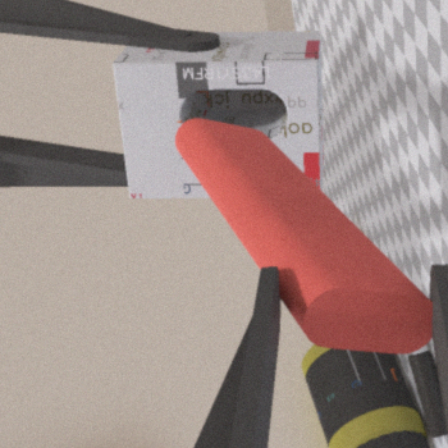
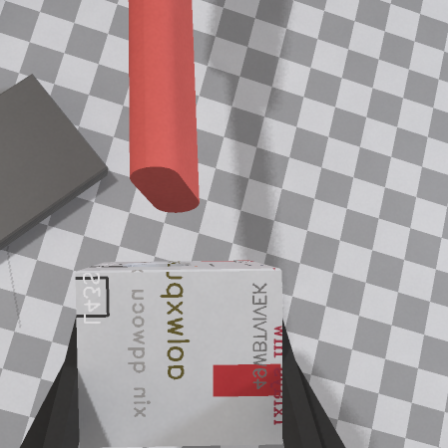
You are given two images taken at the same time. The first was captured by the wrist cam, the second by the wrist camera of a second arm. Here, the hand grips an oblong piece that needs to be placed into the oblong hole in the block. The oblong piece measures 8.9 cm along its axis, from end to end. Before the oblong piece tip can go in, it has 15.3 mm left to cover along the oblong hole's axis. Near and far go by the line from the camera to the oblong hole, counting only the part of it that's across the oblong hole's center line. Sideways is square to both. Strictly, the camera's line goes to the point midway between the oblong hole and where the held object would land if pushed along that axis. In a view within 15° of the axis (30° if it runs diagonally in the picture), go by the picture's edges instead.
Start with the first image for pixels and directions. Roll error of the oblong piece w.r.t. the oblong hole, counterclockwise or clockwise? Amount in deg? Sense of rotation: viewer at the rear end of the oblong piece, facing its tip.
Clockwise, 18.8°
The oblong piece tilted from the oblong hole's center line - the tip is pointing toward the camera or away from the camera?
Away
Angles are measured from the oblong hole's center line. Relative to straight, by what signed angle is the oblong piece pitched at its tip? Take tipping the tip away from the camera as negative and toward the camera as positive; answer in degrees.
-8.6°
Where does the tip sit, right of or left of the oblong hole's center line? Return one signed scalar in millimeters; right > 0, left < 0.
-0.2
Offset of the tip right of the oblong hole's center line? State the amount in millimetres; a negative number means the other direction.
-0.2
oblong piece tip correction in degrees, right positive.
19.6
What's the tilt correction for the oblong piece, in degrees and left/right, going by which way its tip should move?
19.6° right
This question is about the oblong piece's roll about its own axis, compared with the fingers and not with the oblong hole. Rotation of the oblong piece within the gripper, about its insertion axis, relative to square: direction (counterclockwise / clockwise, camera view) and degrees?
clockwise, 18.6°
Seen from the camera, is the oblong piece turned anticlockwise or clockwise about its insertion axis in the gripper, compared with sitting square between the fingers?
Clockwise
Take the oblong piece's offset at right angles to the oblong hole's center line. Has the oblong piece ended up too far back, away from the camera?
Yes
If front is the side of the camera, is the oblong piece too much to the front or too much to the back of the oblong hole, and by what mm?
Too much to the back, 2.3 mm.
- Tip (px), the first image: [223, 144]
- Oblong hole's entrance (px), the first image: [234, 115]
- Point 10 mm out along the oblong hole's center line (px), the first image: [229, 128]
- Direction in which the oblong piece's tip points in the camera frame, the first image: [-0.38, -0.39, 0.84]
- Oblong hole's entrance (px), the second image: [157, 264]
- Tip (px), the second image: [165, 191]
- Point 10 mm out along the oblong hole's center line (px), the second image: [156, 217]
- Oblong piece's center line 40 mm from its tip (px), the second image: [162, 28]
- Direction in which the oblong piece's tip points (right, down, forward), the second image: [0.03, 0.96, -0.29]
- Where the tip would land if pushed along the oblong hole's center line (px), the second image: [167, 264]
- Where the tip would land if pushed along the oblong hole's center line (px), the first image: [230, 123]
